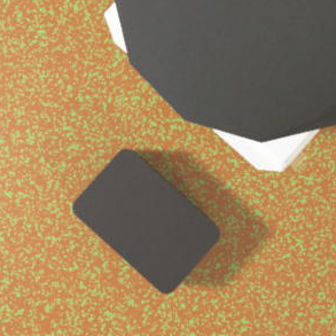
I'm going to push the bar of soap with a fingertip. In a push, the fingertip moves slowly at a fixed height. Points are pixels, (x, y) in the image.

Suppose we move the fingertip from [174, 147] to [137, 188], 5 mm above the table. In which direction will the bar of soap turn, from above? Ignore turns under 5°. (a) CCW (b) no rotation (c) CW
a
